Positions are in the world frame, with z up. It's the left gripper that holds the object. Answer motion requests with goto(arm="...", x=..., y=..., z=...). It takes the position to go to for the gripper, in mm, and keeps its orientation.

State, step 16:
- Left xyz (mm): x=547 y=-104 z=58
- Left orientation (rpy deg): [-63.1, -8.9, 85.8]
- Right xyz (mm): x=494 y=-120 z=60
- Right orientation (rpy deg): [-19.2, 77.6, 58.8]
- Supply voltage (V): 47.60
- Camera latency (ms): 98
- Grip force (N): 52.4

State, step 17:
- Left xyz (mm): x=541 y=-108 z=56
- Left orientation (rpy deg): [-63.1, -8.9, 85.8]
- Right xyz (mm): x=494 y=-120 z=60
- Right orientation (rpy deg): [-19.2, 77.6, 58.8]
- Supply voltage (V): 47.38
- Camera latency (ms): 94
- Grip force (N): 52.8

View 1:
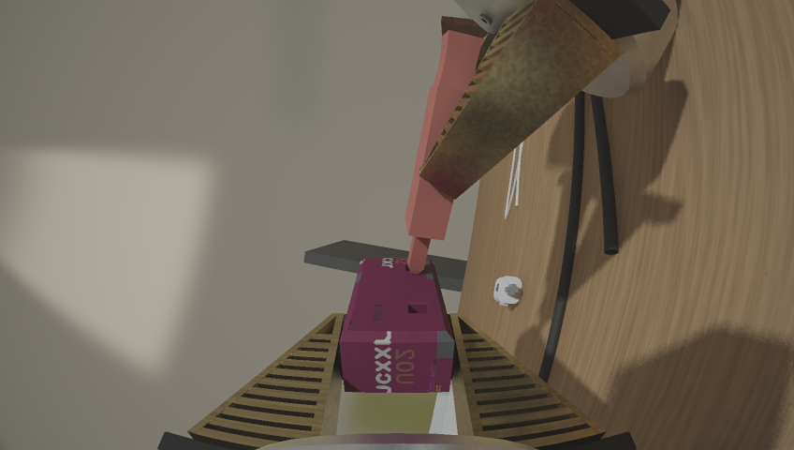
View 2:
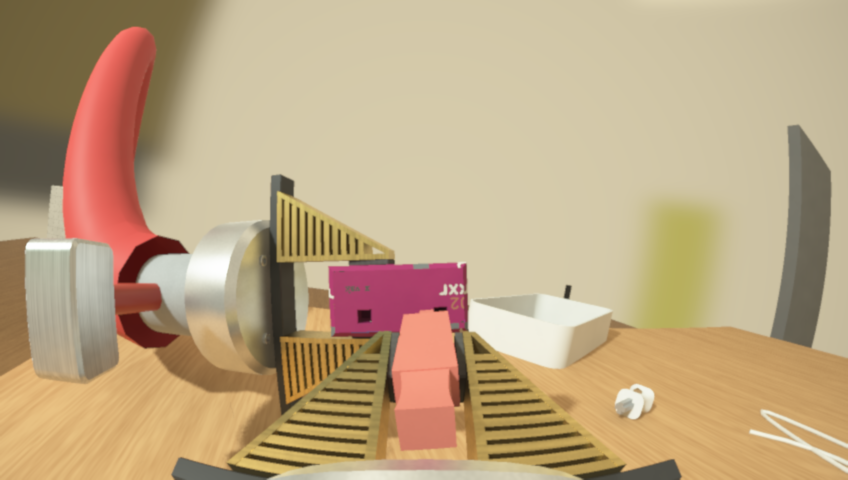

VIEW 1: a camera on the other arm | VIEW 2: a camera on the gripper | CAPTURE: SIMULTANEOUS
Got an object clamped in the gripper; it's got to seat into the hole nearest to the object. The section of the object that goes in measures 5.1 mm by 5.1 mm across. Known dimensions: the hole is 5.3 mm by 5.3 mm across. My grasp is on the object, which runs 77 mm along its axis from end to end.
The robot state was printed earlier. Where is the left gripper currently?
x=541 y=-108 z=56
